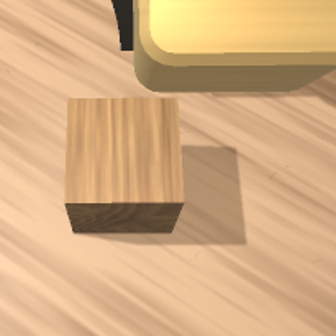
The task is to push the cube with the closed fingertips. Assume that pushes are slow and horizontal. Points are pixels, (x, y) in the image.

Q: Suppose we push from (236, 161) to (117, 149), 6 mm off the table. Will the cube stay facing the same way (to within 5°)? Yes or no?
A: No
